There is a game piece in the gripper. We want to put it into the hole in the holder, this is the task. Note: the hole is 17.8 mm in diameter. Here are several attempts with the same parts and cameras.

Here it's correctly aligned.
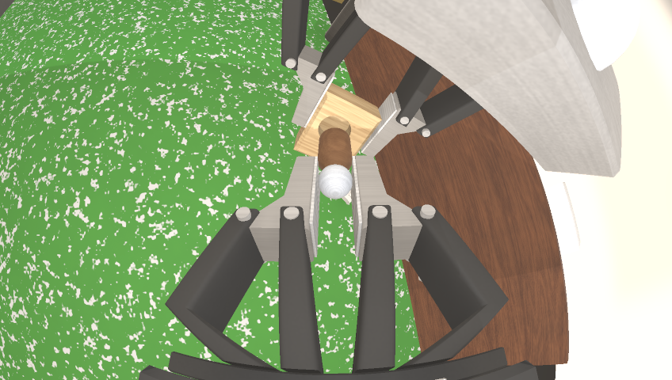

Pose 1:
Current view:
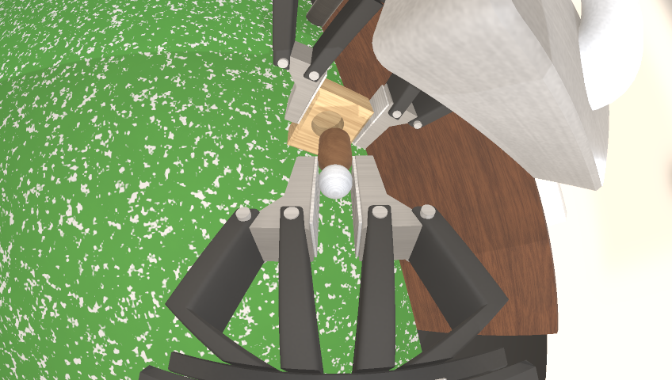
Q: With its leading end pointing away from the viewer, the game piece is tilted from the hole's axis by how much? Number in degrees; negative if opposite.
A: 6
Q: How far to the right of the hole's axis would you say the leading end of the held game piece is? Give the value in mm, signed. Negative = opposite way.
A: 2.6

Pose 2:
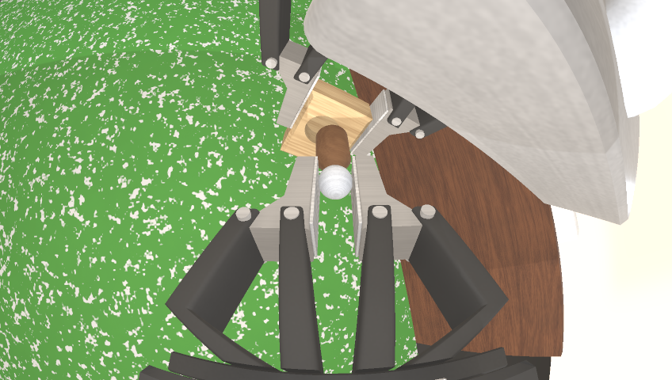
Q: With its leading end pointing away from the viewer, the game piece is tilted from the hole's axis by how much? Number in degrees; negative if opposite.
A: 0
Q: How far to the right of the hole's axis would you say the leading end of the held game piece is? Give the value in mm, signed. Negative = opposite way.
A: 4.9

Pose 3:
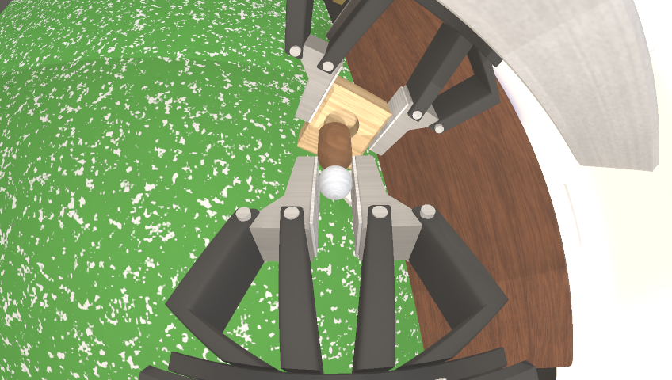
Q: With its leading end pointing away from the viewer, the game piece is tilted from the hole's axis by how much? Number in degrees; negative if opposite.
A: -9
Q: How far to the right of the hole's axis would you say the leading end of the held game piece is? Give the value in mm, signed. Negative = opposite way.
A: -3.6

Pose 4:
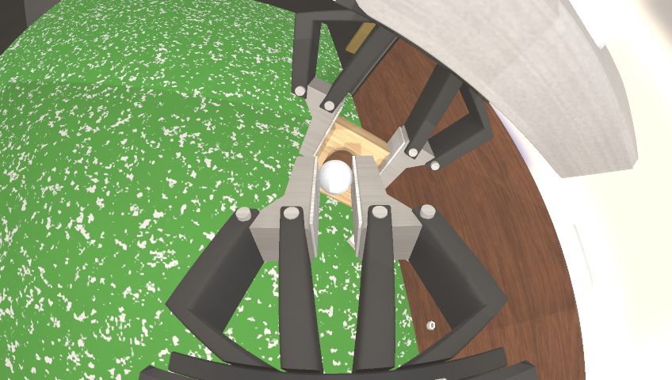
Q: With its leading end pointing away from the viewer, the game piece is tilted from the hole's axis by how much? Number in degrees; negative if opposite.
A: 16
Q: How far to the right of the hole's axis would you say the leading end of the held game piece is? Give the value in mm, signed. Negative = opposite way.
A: -0.2

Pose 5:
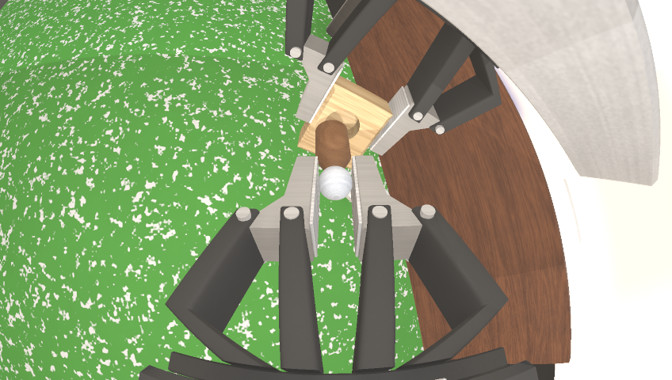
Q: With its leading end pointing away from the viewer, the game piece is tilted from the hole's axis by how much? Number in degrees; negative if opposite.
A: -11
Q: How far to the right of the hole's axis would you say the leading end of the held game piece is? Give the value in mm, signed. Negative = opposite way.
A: -5.4

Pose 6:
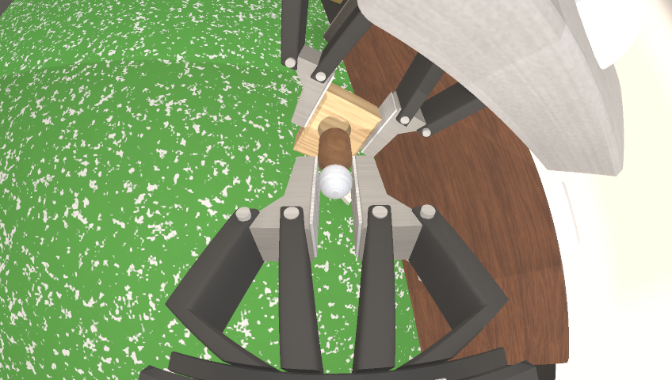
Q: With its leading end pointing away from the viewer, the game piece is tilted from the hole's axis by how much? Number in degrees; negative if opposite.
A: 0
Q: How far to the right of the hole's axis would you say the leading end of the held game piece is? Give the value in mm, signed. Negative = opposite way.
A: 0.0

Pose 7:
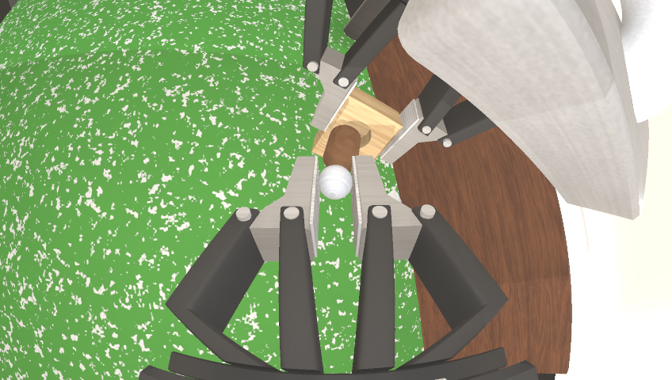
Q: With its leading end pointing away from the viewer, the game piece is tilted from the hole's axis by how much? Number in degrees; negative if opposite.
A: -3
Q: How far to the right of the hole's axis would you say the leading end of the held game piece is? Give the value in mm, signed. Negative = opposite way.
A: -4.8
